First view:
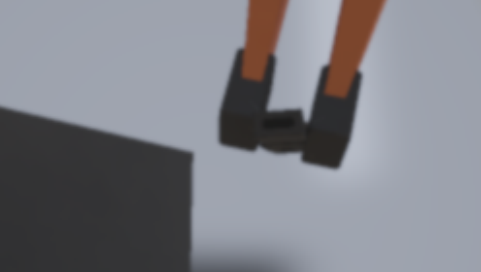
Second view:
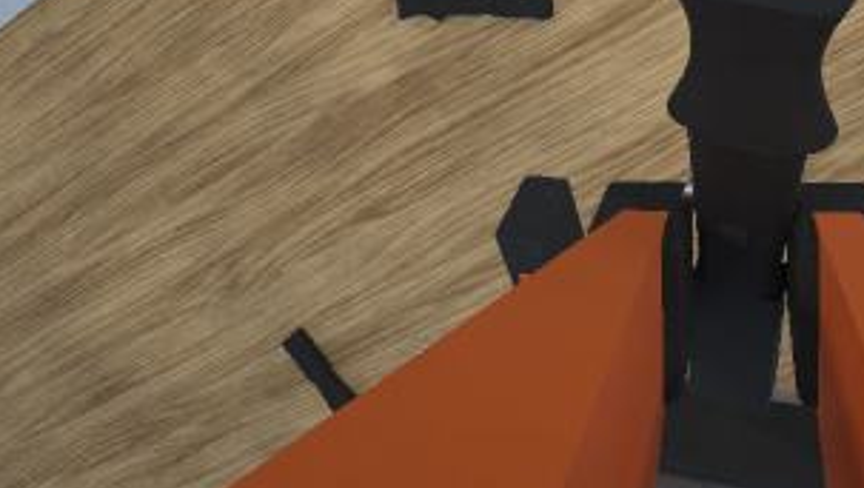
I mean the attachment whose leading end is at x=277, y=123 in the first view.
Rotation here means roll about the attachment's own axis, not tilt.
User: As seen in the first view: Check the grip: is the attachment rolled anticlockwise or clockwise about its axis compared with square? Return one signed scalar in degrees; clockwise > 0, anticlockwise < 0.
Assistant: -15
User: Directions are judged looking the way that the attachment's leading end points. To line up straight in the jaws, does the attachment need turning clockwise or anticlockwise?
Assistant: anticlockwise
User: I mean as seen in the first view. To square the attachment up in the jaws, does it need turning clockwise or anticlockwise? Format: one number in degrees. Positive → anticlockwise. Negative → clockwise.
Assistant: -15
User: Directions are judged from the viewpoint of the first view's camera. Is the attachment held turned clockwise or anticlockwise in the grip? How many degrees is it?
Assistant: 15 degrees anticlockwise
